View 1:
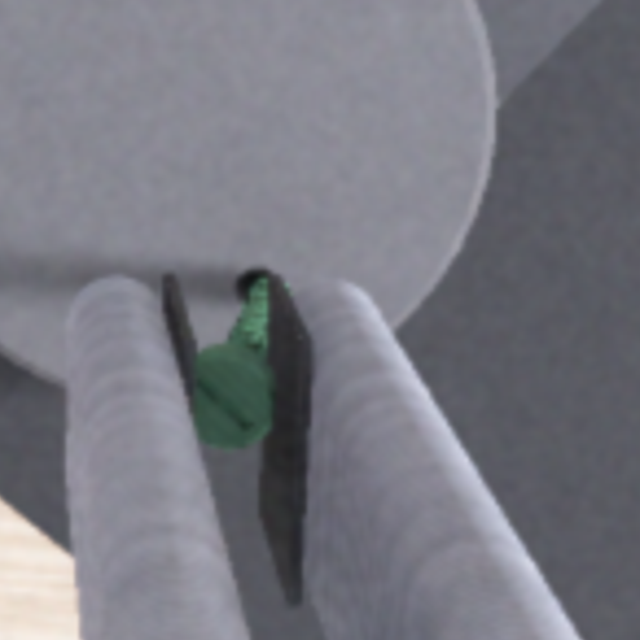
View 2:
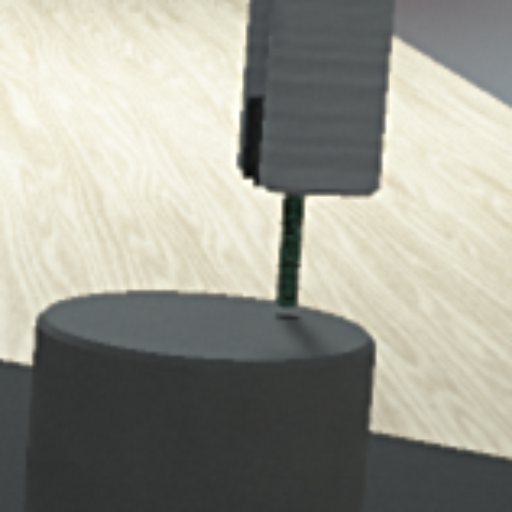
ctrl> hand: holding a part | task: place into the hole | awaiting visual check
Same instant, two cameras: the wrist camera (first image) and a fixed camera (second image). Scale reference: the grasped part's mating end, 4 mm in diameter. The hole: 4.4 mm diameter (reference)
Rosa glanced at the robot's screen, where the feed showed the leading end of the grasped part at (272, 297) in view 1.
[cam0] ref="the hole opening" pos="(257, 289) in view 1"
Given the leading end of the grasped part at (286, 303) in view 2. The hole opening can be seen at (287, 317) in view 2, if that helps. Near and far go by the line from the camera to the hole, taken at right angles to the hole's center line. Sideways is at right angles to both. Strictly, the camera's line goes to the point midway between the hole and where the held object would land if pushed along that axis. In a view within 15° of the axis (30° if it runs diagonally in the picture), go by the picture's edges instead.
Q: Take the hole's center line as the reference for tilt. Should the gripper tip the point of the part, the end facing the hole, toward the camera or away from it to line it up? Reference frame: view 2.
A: Toward the camera

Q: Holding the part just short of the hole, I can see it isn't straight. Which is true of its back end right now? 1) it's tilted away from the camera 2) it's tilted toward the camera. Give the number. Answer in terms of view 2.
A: 2

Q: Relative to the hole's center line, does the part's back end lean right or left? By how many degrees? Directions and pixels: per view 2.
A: 0 degrees

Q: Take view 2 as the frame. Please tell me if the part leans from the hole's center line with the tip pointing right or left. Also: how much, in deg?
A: 0 degrees

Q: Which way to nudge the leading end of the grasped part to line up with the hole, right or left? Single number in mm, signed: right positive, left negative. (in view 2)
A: 0

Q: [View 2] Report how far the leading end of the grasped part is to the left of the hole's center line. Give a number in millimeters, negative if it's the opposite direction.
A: 0

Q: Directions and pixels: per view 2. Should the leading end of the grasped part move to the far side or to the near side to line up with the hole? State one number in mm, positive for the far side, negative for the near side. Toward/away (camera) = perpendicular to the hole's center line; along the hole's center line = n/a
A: -1

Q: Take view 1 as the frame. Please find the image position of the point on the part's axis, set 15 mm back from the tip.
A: (250, 346)

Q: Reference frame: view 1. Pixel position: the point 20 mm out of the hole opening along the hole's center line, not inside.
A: (296, 377)

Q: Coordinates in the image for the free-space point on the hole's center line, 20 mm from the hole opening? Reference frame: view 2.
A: (296, 200)

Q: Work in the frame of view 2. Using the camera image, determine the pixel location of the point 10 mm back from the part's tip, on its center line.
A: (290, 250)

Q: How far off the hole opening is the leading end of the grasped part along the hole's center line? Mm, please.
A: 2 mm

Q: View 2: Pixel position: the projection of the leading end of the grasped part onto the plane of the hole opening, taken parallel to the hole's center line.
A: (285, 315)

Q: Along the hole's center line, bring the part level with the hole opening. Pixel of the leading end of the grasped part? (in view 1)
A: (268, 288)

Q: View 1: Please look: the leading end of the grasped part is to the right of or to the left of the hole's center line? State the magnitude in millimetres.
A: 1 mm right

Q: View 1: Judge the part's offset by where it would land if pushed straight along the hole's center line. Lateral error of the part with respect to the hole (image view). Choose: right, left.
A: Right
